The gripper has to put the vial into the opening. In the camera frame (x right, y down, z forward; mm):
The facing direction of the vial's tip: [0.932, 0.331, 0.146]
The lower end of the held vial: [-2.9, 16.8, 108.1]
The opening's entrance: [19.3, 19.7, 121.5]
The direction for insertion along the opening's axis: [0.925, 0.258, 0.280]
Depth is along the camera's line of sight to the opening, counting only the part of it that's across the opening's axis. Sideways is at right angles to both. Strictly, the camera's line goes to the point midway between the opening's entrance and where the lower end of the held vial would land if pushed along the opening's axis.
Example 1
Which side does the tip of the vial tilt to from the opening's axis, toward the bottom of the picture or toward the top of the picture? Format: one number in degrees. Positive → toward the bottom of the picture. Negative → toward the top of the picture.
5
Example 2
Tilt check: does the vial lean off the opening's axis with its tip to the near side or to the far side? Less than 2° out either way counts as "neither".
Near side
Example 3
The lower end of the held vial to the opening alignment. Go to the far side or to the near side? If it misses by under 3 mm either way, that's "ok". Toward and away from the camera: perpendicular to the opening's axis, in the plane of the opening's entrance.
Far side
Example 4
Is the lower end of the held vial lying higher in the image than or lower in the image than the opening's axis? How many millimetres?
4 mm lower
